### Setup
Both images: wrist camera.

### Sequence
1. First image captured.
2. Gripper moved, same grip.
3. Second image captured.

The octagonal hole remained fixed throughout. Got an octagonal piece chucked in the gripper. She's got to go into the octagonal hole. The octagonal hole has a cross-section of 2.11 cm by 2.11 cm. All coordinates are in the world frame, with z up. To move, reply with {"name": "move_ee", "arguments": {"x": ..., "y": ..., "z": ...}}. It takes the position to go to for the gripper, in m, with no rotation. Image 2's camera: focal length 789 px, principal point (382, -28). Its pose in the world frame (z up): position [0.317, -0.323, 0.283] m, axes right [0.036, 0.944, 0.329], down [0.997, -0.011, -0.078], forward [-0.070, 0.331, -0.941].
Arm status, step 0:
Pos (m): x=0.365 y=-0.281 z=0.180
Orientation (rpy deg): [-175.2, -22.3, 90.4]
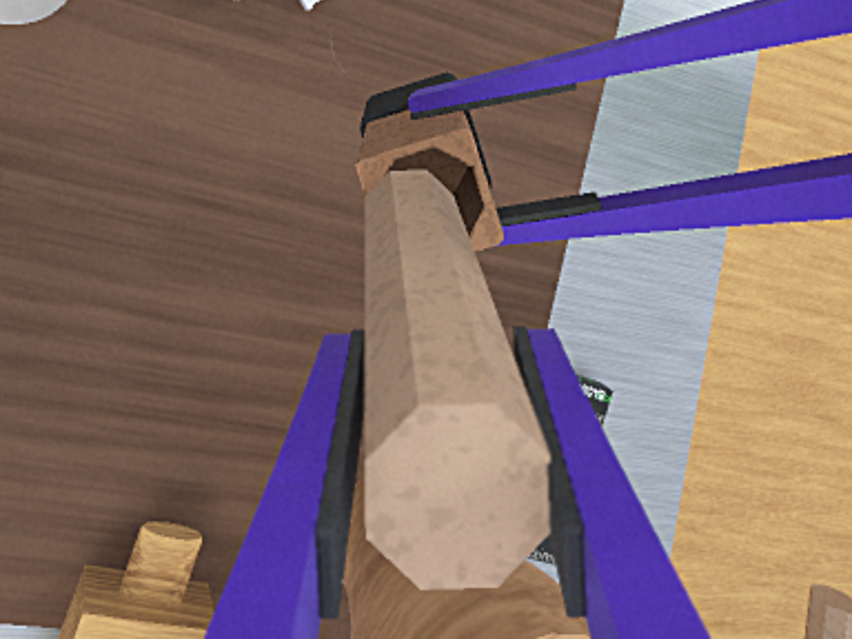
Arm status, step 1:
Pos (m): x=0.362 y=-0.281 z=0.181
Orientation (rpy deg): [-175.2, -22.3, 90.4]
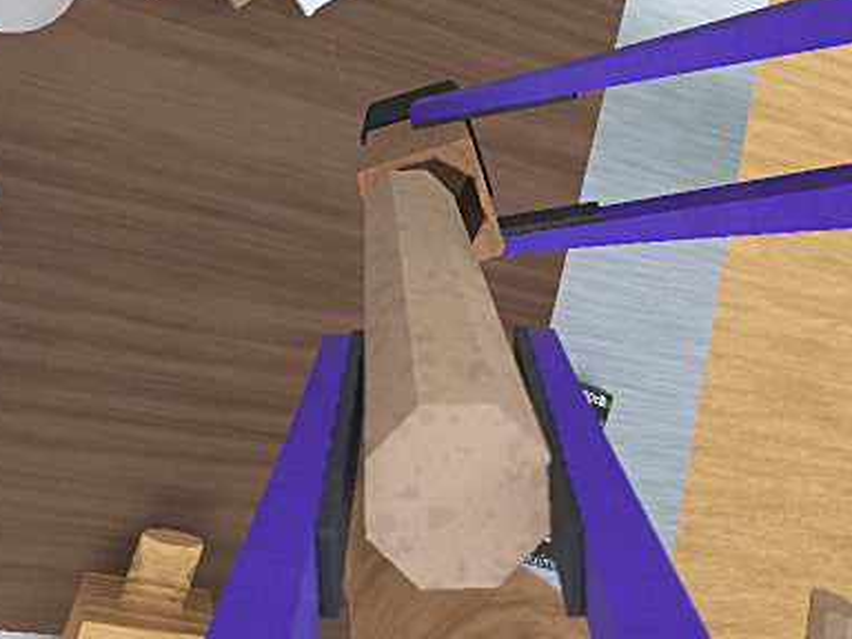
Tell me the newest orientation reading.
[-175.2, -22.3, 90.4]
